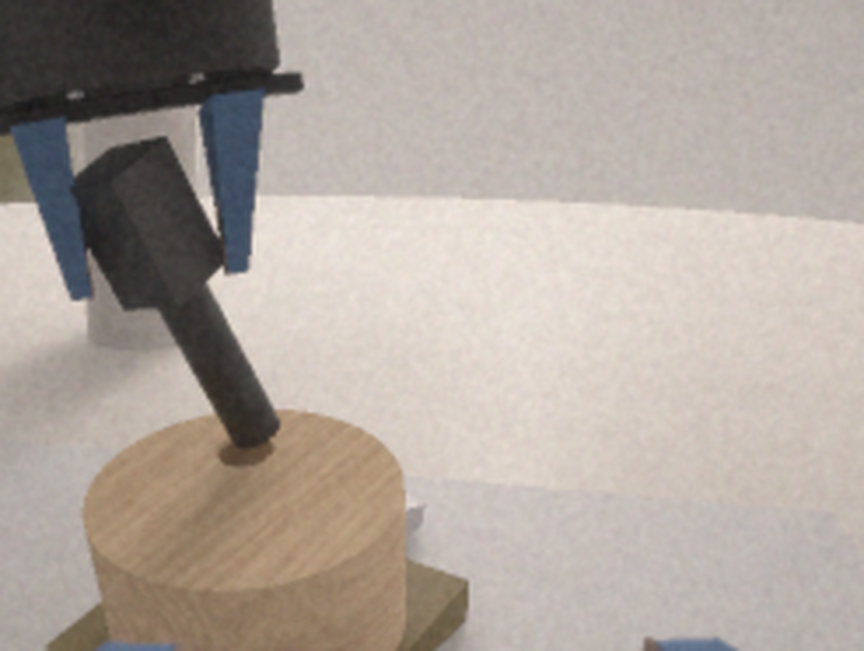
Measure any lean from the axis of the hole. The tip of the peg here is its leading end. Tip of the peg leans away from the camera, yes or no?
Yes
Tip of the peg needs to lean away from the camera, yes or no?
No
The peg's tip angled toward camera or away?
away
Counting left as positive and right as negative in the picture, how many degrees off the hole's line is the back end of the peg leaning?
19.6°
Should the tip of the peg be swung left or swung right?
It should be swung left.
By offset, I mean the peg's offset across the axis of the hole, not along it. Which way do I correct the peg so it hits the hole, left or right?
left
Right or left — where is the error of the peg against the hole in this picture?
Right
